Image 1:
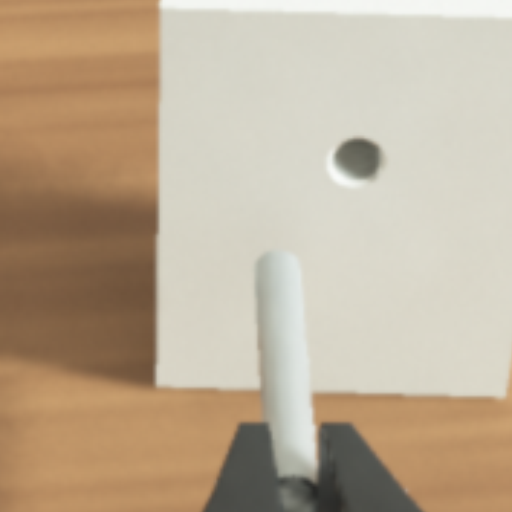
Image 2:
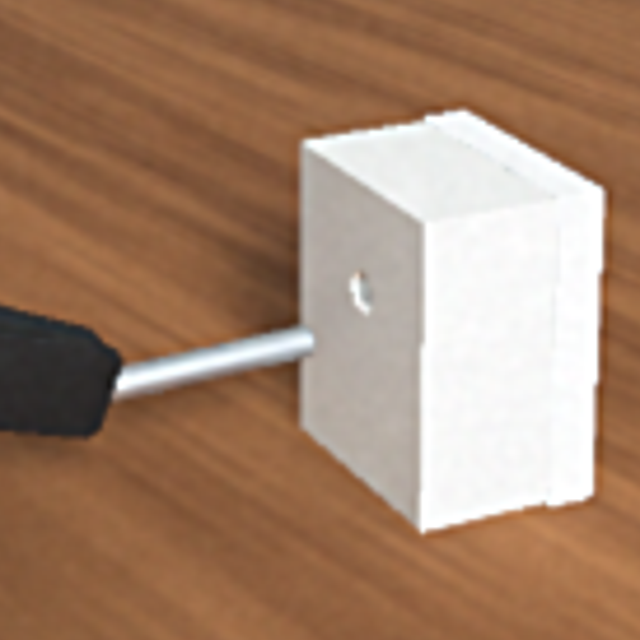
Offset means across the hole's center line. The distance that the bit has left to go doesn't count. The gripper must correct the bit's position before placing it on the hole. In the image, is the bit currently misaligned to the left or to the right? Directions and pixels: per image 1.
To the left
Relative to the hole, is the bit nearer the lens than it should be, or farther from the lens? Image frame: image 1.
Farther
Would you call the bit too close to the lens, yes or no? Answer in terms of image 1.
No
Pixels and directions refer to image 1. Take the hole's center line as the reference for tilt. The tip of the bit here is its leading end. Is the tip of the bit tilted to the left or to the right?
The tip is tilted to the left.
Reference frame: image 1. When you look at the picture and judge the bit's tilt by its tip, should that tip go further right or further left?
The tip should go further right.
